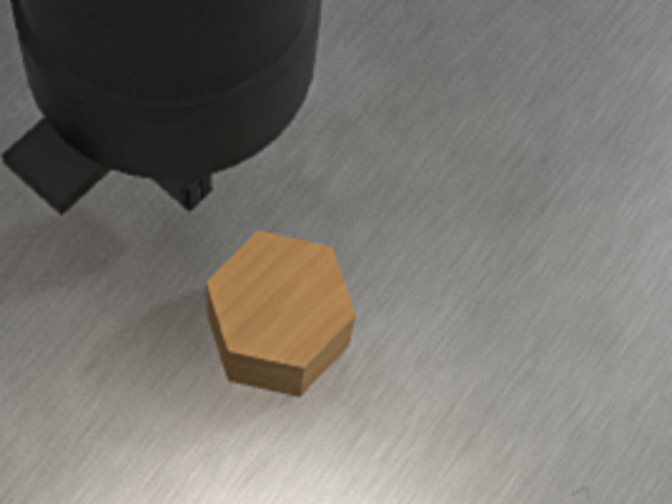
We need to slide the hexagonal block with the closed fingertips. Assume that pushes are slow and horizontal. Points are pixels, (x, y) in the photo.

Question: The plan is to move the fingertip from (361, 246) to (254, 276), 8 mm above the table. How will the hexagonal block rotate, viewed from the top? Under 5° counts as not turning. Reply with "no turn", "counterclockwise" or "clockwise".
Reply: counterclockwise
